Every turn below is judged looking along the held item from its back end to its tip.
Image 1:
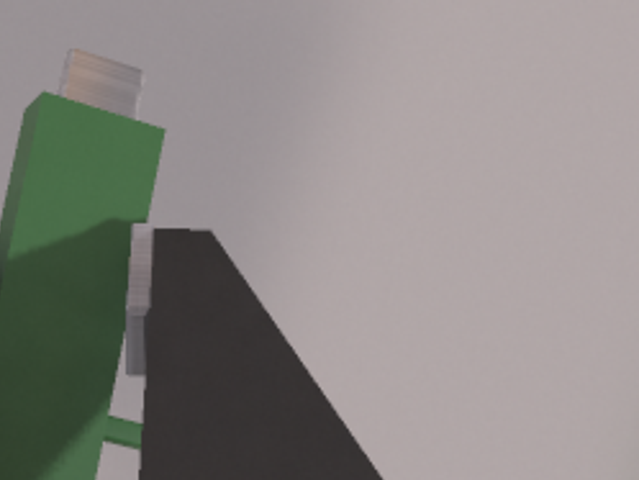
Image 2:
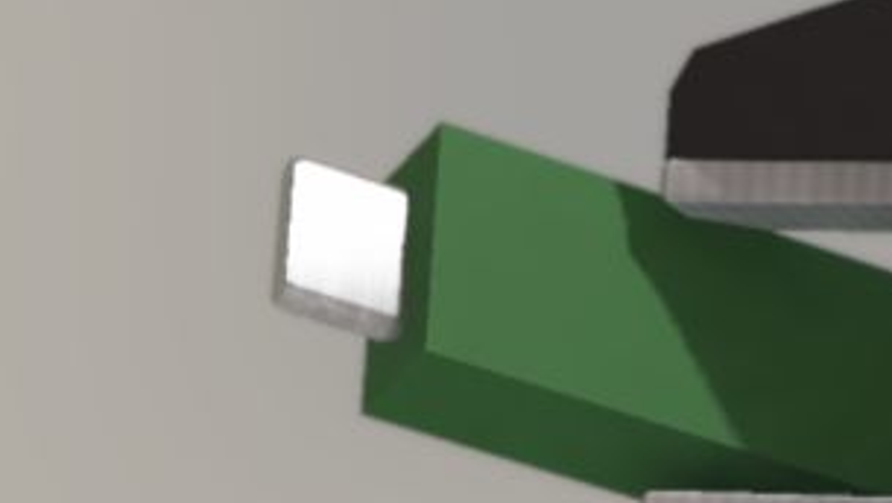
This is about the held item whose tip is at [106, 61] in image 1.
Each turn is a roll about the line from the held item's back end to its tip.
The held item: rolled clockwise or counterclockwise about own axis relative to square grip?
clockwise

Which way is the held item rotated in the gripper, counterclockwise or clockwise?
clockwise
